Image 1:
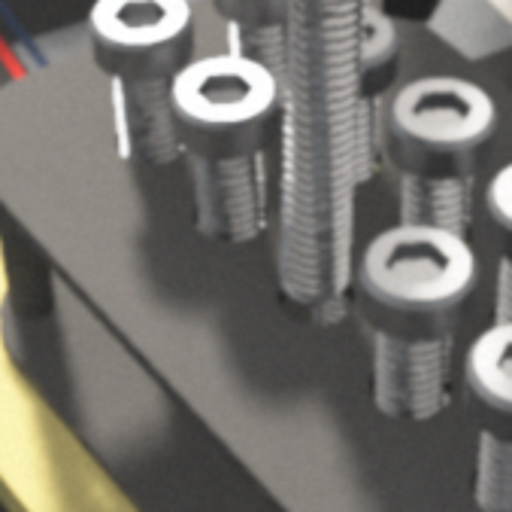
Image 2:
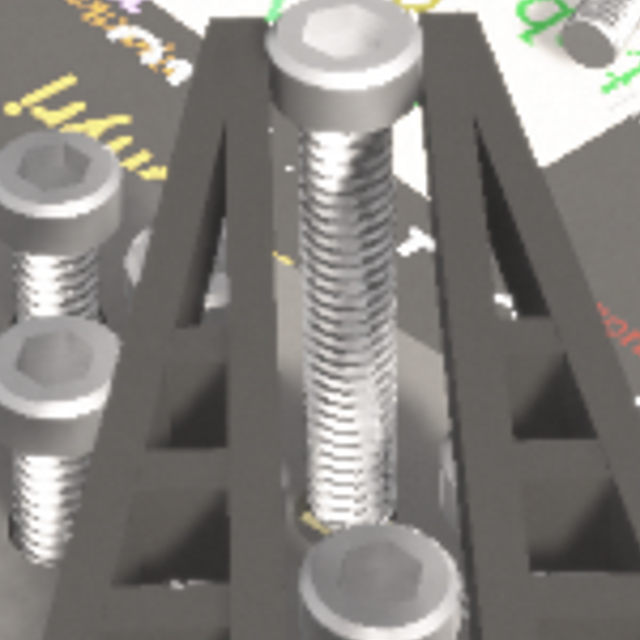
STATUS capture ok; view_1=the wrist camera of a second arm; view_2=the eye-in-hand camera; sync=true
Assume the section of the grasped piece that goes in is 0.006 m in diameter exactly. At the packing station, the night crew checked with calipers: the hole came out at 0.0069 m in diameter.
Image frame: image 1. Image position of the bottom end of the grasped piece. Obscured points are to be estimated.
(313, 281)
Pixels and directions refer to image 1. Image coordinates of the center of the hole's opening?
(316, 297)
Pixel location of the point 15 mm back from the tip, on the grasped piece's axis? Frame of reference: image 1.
(320, 148)
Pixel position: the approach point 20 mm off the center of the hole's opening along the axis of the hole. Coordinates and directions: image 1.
(316, 118)
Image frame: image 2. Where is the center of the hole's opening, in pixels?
(345, 514)
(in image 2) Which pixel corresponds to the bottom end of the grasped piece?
(352, 503)
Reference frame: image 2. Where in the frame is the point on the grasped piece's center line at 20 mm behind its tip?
(348, 269)
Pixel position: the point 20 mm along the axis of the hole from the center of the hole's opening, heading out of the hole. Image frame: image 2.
(352, 280)
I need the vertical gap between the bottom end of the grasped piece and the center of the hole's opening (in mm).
1
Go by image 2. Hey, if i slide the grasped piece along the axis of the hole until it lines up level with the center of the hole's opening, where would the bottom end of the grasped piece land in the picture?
(351, 519)
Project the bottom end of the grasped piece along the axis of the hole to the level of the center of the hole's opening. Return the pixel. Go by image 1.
(313, 293)
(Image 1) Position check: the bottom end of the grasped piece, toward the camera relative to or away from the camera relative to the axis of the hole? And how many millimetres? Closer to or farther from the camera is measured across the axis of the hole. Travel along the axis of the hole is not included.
0 mm
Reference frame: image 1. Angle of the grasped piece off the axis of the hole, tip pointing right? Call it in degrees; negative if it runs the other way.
-2
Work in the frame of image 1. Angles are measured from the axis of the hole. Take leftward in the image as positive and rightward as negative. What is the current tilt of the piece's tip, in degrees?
2°
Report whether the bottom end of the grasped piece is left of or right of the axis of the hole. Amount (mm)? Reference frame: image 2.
0 mm
